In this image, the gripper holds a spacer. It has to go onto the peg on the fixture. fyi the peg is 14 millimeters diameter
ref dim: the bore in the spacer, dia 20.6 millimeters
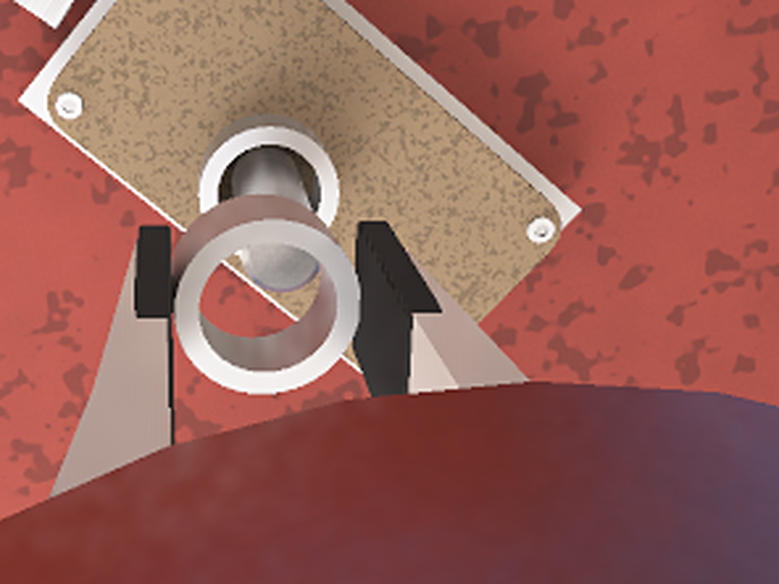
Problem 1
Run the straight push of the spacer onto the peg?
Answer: Not yet. Tilt the spacer's back end 4.9° left and 2.3° towards the camera, pivoting on its leading end. Move the spacer 5.0 mm right. Then push it straight on.
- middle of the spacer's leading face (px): (255, 277)
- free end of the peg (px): (283, 255)
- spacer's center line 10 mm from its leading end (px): (265, 301)
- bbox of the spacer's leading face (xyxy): [168, 193, 341, 357]
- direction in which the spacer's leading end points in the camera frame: [-0.09, -0.35, 0.93]
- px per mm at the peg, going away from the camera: 5.7
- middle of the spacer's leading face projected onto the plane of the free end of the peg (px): (252, 254)
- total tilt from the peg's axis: 5.4°
